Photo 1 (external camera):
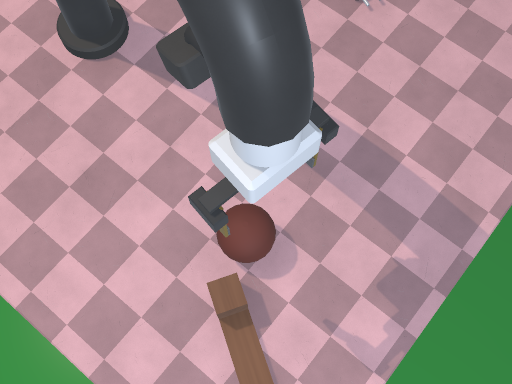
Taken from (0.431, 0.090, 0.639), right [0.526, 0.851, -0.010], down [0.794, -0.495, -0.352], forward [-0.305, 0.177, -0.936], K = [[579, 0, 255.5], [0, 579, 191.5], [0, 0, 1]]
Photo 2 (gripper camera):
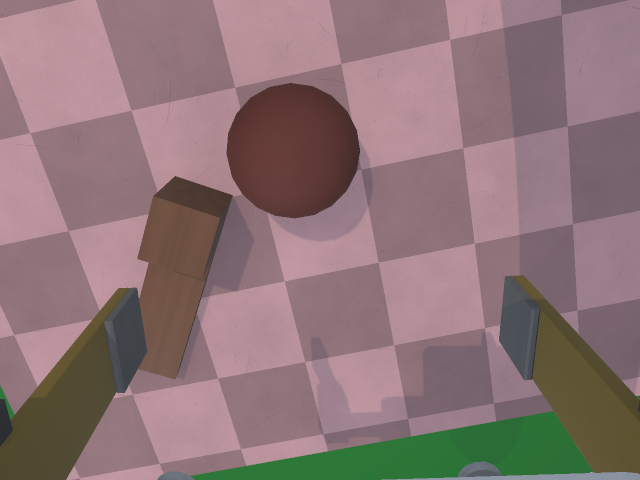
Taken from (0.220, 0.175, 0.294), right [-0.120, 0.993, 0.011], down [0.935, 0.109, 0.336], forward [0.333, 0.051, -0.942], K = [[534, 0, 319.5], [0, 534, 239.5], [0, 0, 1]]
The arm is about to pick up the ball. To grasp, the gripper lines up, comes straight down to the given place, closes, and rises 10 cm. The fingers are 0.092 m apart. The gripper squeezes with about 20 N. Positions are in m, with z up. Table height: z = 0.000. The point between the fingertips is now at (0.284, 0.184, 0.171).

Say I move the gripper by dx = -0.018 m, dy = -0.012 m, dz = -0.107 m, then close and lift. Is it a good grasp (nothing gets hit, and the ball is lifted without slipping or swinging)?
No
